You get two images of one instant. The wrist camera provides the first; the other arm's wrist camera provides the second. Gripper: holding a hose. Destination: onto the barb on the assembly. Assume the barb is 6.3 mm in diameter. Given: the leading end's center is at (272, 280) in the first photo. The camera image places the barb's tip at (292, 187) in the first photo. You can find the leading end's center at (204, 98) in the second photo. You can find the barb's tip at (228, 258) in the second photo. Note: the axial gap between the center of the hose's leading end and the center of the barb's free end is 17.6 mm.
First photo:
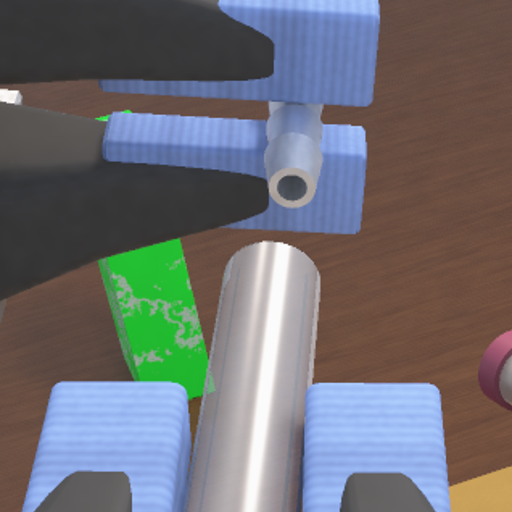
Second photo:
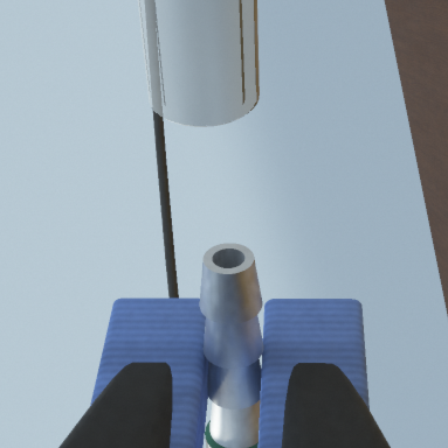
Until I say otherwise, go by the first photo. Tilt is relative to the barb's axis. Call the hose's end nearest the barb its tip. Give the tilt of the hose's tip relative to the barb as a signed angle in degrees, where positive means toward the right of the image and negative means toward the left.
+2°
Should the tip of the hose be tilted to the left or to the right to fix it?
The tip should be tilted to the left.
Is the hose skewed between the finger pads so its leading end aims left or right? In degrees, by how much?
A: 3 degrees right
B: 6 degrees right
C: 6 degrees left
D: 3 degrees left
A
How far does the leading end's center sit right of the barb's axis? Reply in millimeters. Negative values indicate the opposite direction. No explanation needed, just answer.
-1
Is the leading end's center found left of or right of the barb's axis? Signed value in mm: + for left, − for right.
1
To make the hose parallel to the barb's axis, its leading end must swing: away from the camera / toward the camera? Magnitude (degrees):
0 degrees
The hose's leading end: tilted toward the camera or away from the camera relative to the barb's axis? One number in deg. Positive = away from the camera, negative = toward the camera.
0
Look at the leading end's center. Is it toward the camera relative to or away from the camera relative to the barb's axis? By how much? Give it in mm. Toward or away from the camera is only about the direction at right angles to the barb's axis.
Toward, 1 mm
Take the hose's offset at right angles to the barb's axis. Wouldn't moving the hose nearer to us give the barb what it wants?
No
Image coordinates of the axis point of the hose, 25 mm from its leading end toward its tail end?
(248, 467)
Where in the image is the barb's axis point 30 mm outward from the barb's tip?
(284, 376)
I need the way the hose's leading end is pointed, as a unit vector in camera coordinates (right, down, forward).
[0.04, -0.68, 0.73]
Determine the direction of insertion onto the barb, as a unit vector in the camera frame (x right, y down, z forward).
[-0.01, -0.68, 0.73]
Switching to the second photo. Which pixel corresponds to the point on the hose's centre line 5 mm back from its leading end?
(200, 42)
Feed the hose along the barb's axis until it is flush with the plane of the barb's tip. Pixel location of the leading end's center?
(215, 267)
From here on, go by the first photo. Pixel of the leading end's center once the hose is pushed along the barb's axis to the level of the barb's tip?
(278, 177)
